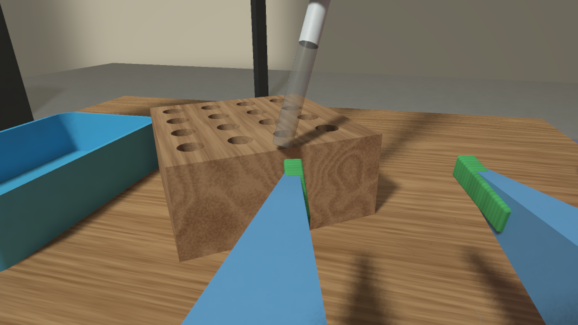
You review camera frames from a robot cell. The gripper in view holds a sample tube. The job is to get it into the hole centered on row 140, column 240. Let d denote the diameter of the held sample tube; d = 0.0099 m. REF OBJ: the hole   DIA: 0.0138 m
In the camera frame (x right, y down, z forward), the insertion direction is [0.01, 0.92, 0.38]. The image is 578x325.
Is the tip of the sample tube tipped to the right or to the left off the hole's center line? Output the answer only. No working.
left
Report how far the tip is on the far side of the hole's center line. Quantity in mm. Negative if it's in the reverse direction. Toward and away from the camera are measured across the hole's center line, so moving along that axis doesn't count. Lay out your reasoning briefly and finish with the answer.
Tip at (281, 146), hole at (240, 140)
Gap along the axis ≈ 2.2 mm
Pushed straight in, it lands at (281, 150)
Its miss has a component of 12.4 px nearer to the camera
Scale that way ≈ 0.67 px/mm
Offset = 12.4 / 0.67 = 18.5 mm
Answer: -18.5
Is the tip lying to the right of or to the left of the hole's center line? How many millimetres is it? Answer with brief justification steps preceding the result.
Tip at (281, 146), hole at (240, 140)
Gap along the axis ≈ 2.2 mm
Pushed straight in, it lands at (281, 150)
Its miss has a component of 40.8 px to the right
Scale that way ≈ 1.97 px/mm
Offset = 40.8 / 1.97 = 20.7 mm
Answer: right, 20.7 mm
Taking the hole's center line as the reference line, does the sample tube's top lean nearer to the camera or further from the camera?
further
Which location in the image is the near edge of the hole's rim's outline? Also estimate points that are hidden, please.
(239, 144)
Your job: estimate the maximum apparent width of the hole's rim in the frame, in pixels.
26 px
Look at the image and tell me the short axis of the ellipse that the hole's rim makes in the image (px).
8 px
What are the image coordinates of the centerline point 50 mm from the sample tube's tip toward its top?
(307, 47)
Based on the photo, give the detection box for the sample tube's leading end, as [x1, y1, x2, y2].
[272, 144, 290, 148]
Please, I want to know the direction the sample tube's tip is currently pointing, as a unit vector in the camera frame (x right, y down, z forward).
[-0.25, 0.97, -0.02]
